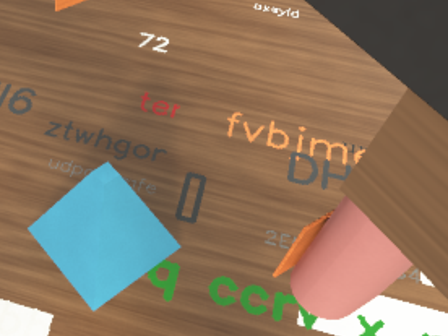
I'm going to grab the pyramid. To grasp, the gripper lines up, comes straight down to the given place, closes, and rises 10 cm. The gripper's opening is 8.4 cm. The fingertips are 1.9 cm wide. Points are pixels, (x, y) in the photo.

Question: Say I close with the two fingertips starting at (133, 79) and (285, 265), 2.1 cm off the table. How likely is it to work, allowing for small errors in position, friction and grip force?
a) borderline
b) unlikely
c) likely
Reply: b
